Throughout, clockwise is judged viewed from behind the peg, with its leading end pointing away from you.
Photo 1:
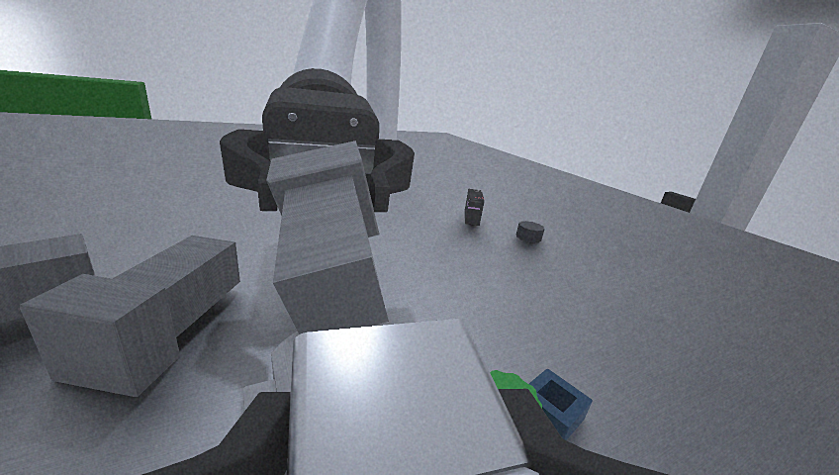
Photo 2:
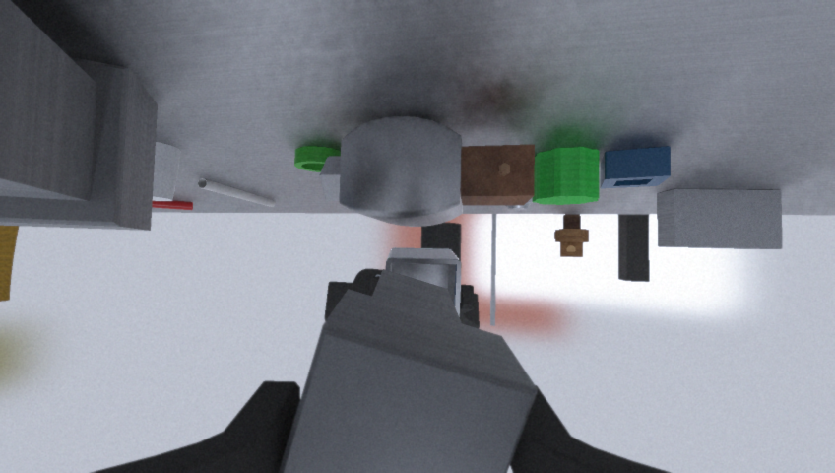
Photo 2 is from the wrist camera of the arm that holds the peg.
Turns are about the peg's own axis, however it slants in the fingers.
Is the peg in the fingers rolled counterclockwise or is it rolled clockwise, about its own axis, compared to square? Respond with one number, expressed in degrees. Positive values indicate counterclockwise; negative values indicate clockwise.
-16
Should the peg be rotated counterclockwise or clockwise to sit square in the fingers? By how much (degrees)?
16° counterclockwise
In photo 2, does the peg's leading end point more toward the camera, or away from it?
Away
